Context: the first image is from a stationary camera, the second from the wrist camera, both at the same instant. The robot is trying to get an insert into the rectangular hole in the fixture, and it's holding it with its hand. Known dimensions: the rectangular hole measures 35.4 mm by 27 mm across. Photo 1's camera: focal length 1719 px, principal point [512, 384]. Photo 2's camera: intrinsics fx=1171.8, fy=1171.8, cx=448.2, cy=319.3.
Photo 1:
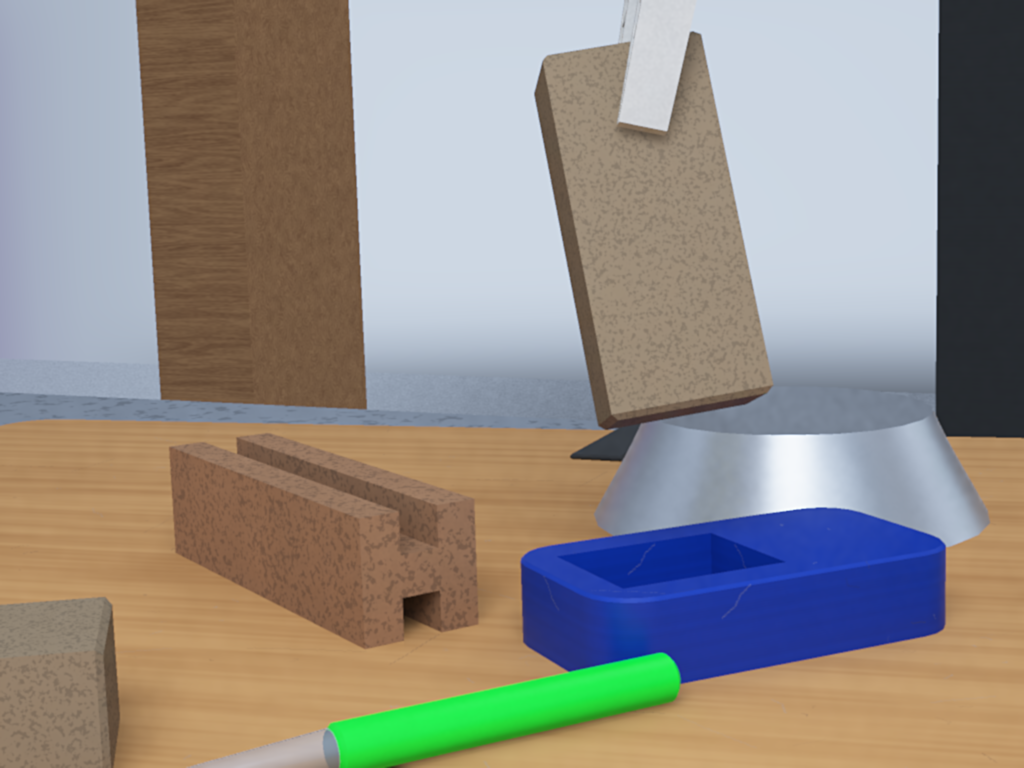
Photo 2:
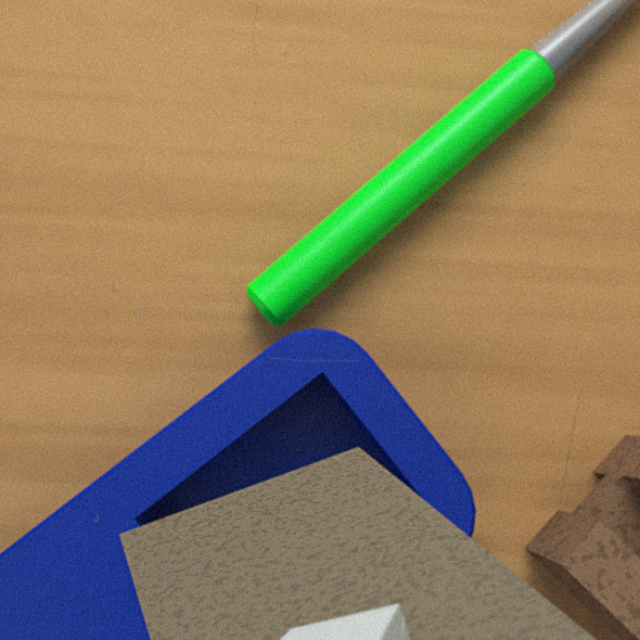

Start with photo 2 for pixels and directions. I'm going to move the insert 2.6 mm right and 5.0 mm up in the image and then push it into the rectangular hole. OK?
Not yet. Tilt the insert's tail end 12° left and 12° up in the image, pivoting on its leading end. Twist it 20° counterclockwise, as seen from its tail end. Then make that move, and slide it straight in.
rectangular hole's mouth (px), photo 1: [669, 559]
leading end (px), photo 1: [684, 412]
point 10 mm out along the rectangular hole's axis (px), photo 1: [668, 508]
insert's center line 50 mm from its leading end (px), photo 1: [634, 162]
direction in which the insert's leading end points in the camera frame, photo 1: [0.18, 0.98, -0.10]
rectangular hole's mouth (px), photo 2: [285, 513]
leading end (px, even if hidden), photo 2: [266, 568]
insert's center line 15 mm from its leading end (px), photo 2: [292, 609]
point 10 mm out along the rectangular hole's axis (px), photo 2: [286, 518]
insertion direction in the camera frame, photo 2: [-0.15, 0.10, 0.98]
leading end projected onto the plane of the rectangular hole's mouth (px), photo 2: [267, 547]
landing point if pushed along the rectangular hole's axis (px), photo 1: [686, 553]
